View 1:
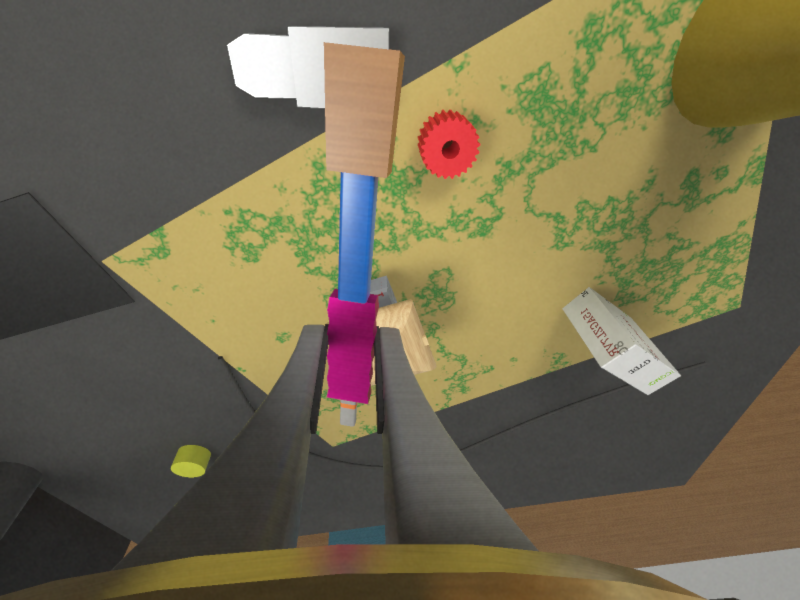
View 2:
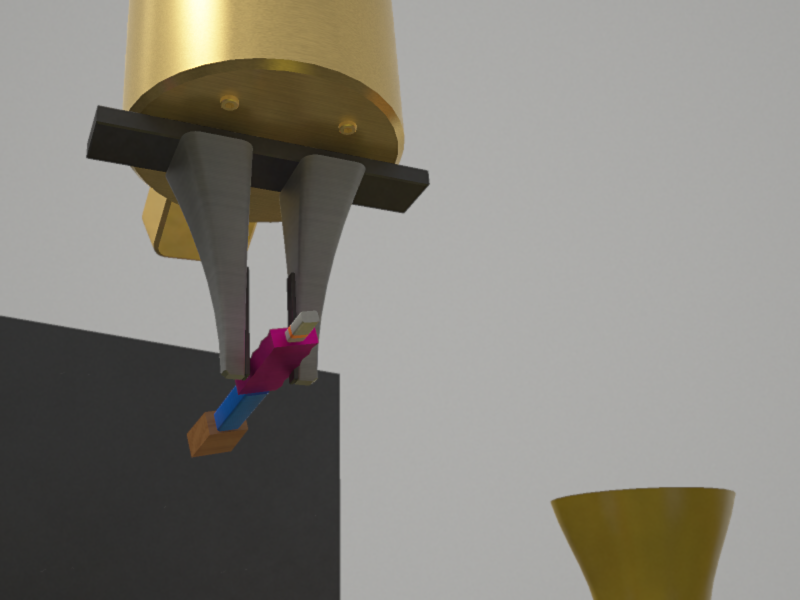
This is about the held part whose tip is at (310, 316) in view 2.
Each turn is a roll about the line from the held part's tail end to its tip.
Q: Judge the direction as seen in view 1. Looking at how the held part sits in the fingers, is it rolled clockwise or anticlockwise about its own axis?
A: Clockwise

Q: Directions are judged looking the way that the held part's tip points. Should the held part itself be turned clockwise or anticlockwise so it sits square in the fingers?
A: Anticlockwise

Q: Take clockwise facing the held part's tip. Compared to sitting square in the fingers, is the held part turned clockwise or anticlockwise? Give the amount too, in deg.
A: Anticlockwise, 12 degrees

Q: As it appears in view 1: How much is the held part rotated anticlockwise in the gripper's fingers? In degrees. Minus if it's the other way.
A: -12
